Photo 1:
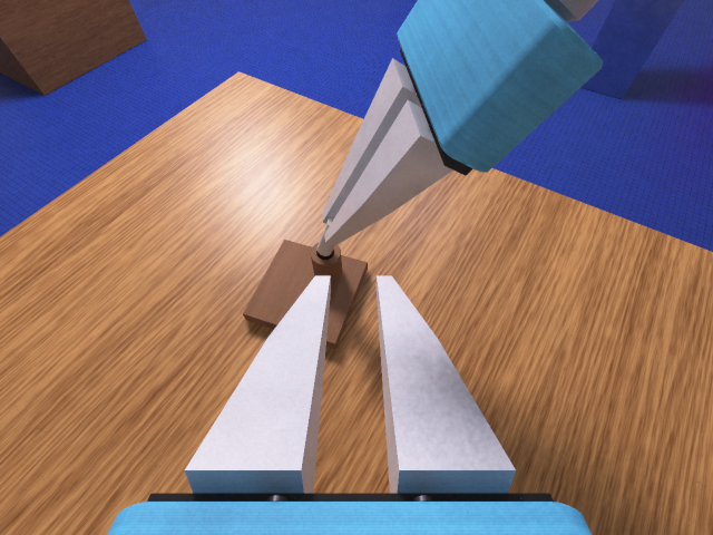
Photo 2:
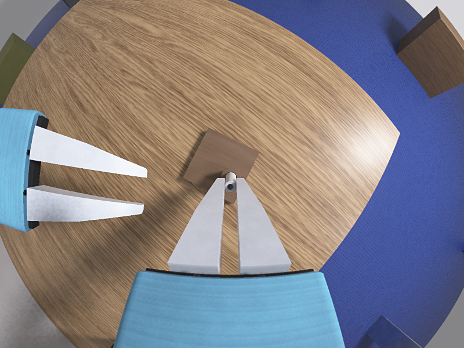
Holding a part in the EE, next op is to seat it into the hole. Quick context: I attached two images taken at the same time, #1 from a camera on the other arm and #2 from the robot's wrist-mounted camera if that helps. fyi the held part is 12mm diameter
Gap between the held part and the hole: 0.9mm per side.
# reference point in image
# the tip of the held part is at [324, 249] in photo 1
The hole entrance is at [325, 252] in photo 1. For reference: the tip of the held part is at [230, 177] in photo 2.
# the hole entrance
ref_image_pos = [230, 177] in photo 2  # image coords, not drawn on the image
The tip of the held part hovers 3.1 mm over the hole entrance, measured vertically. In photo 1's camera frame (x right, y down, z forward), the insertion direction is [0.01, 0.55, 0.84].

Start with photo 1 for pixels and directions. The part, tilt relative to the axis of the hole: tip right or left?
Left
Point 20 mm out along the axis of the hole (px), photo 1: [323, 236]
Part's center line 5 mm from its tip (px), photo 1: [326, 246]
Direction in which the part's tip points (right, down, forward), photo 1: [-0.32, 0.55, 0.77]
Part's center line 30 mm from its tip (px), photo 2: [230, 186]
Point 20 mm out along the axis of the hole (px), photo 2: [230, 177]
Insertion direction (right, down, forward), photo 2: [0.00, 0.05, 1.00]
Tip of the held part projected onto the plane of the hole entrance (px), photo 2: [230, 177]
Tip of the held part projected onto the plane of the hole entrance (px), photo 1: [324, 252]
